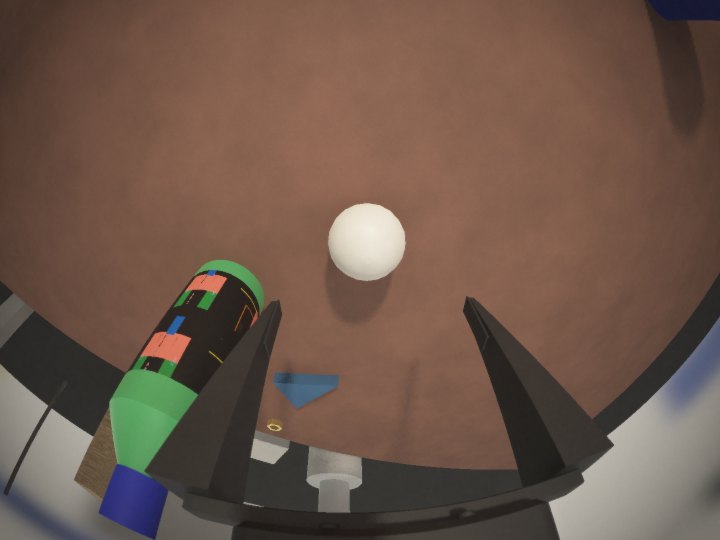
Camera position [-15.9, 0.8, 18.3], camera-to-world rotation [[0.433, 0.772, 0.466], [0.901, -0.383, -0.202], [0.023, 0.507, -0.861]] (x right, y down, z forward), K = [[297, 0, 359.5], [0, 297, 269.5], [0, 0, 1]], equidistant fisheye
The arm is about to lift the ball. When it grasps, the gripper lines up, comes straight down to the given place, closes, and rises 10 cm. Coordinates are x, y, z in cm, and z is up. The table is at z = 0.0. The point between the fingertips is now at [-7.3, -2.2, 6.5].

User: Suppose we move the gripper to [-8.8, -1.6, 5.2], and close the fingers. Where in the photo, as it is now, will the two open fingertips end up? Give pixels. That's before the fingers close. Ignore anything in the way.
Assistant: [278, 266] and [459, 264]

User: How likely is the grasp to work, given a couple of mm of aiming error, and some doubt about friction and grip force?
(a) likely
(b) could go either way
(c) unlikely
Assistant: c

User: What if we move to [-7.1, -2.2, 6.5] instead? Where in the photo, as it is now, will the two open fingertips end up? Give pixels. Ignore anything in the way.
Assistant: [282, 309] and [465, 305]

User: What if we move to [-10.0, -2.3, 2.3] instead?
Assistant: [269, 231] and [429, 229]

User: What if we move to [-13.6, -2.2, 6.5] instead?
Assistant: [207, 202] and [425, 195]

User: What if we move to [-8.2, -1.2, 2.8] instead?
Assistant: [298, 251] and [457, 250]

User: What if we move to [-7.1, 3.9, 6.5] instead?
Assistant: [394, 263] and [561, 262]

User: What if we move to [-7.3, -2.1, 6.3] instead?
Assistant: [284, 303] and [465, 300]

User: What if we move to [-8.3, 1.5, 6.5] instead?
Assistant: [334, 263] and [522, 261]

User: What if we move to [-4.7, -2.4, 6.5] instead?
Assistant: [303, 341] and [469, 336]
